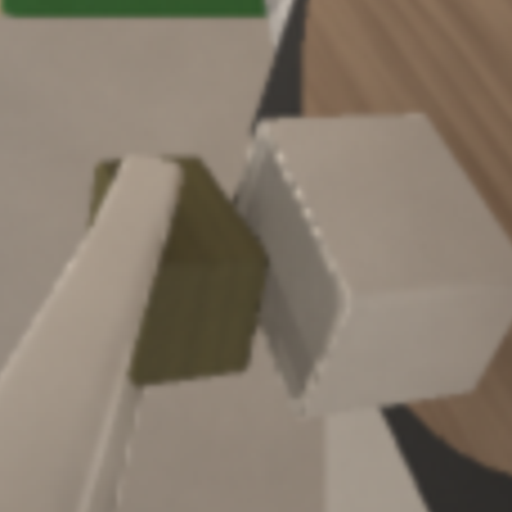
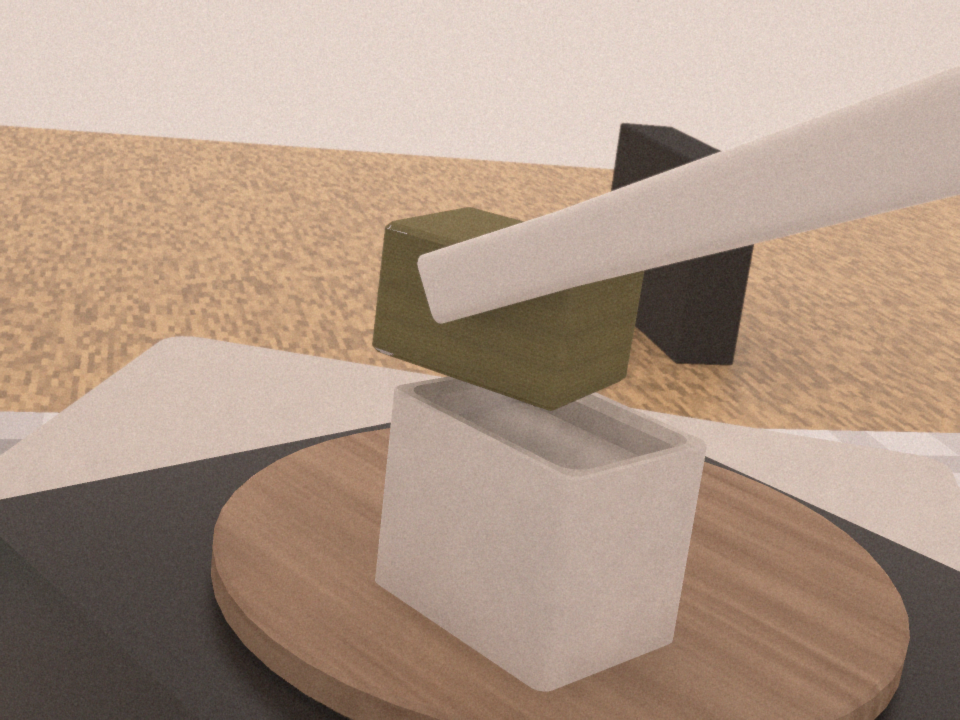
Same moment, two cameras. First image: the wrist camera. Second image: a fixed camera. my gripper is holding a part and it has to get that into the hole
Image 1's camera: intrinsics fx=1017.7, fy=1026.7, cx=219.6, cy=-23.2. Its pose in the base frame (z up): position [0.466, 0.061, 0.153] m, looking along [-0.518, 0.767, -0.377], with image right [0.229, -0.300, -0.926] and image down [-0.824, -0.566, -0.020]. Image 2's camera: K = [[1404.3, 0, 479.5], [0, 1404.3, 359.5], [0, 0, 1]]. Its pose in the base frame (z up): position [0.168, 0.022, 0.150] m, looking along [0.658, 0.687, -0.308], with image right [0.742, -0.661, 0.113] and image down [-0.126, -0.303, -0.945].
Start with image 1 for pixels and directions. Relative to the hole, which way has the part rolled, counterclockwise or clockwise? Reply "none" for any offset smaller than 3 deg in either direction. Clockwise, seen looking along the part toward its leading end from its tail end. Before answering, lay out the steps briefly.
Across its leading end, its midline runs from (214, 308) to (233, 204)
Matched to the hole, that would run from (209, 297) to (238, 214)
So it's rolled about 15° counterclockwise
Answer: Counterclockwise

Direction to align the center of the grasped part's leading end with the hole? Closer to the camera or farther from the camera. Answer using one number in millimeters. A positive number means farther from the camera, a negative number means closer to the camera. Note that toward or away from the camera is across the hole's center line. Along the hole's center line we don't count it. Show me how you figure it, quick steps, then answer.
Image 1: leading end at (223, 257), hole at (277, 262)
Image 2: leading end at (498, 366), hole at (547, 414)
Let g be the gap along the axis, d the offset away from image 1's camera, and s the offset downward in image 1
s ≈ -1.9 mm
In image 1 it looks 10.0 mm out along the axis: 0.91 g + 0.42 d = 10.0
In image 2 it looks -9.1 mm across the axis (right is positive): -0.99 d + 0.14 s = -9.1
Solving: g = 6.9 mm, d = 8.9 mm
Answer: -8.9

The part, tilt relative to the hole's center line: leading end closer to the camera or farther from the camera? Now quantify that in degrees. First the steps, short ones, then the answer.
If it were straight, the part would be seen about 68° from end-on
It's seen about 67° from end-on
Its tail end leans 68 - 67 = 1° closer to the camera, so its leading end points farther from the camera
Answer: Farther, 1 deg

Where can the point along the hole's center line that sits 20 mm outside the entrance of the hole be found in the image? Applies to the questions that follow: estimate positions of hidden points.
(174, 272)

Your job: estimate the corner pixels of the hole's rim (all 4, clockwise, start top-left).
(261, 141), (336, 297), (294, 394), (230, 234)

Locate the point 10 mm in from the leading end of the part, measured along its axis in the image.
(174, 261)

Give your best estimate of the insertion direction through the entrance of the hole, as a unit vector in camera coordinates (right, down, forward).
[0.93, 0.02, 0.38]

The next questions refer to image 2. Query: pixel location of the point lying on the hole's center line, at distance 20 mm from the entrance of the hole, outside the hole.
(563, 298)

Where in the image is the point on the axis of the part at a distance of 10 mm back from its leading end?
(506, 308)

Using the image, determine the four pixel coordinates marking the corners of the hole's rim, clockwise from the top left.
(418, 389), (527, 369), (682, 439), (572, 467)

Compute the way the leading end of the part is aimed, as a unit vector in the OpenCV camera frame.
[-0.13, 0.94, 0.31]

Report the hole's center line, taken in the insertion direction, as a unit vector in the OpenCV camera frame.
[-0.11, 0.94, 0.31]

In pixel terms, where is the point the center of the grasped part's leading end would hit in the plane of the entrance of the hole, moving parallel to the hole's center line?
(493, 405)

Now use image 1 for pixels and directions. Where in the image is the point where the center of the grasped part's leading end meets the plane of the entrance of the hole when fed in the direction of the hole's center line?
(257, 254)

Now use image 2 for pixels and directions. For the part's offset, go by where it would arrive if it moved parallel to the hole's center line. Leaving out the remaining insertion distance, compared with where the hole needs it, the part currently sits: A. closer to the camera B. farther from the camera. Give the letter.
B

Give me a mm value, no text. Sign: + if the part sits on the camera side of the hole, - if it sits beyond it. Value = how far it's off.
-0.8

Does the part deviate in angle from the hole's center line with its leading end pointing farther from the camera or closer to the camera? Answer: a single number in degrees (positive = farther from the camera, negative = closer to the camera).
0
